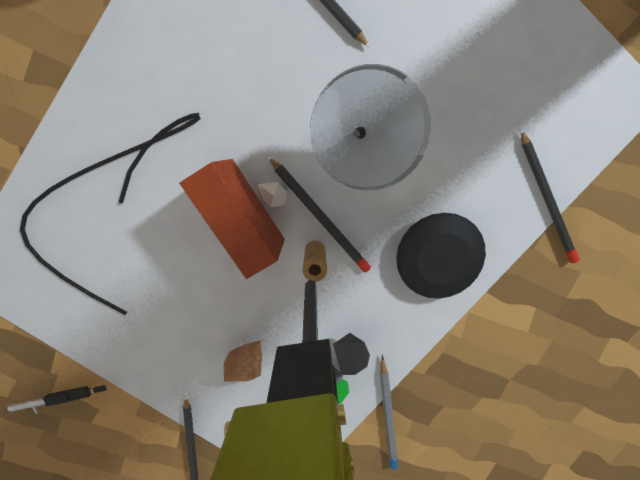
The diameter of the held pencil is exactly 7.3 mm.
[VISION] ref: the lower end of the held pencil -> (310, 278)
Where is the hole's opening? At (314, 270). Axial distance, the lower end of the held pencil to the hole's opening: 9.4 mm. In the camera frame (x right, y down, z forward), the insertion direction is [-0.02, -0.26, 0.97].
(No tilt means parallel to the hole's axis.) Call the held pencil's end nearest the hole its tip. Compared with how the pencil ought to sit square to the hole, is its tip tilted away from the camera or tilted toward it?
Toward it

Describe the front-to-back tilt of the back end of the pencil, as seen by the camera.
Leaning away from the camera

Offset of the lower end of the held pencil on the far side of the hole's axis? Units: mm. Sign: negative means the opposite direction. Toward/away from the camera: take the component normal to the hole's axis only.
2

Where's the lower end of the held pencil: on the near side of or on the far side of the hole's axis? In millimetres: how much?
2 mm to the far side

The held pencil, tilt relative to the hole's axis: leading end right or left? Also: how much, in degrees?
1° left

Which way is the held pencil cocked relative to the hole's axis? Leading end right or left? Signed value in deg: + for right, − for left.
-1

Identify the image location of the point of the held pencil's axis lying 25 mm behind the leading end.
(310, 295)

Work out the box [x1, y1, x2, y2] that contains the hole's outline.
[308, 264, 320, 276]

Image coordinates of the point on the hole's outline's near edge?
(315, 264)

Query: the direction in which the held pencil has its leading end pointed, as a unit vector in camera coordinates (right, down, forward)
[-0.03, -0.29, 0.96]

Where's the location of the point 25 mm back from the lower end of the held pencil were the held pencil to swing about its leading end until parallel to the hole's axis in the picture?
(310, 293)

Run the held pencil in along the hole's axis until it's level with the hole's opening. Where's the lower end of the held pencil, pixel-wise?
(311, 273)
